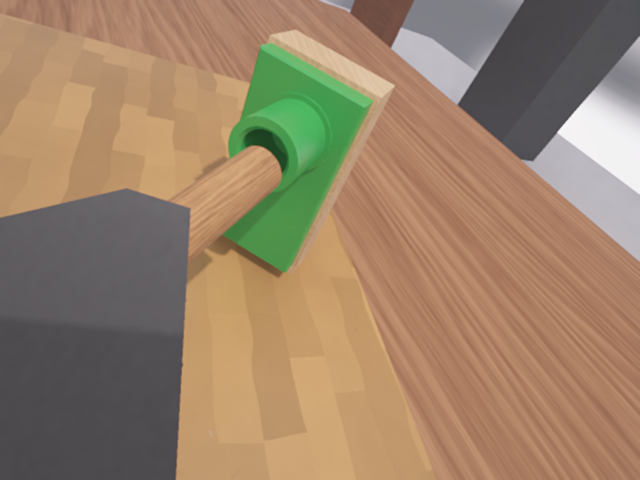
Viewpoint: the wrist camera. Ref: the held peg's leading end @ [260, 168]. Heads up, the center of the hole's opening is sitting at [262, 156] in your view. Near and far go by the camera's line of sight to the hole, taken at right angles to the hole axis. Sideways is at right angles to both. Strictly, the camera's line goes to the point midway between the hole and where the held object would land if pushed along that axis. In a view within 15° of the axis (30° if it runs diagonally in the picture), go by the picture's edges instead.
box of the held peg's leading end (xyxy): [240, 145, 281, 190]
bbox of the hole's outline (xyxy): [239, 130, 285, 180]
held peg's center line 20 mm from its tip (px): [223, 197]
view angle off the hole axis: 35 degrees
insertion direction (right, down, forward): [0.36, -0.50, 0.79]
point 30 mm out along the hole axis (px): [211, 191]
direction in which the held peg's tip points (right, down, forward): [0.43, -0.54, 0.72]
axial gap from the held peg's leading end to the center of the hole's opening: 8 mm
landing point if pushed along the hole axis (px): [272, 160]
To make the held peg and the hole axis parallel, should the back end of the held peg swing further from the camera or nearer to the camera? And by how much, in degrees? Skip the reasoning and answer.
6 degrees nearer
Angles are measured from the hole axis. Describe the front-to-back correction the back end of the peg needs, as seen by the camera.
Leaning toward the camera
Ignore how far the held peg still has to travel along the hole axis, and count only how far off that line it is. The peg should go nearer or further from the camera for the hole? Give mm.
Further, 2 mm.
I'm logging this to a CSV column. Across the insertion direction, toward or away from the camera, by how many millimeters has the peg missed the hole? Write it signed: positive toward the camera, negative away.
2
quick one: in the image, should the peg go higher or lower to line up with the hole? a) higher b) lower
a
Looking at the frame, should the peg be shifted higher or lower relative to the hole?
Higher
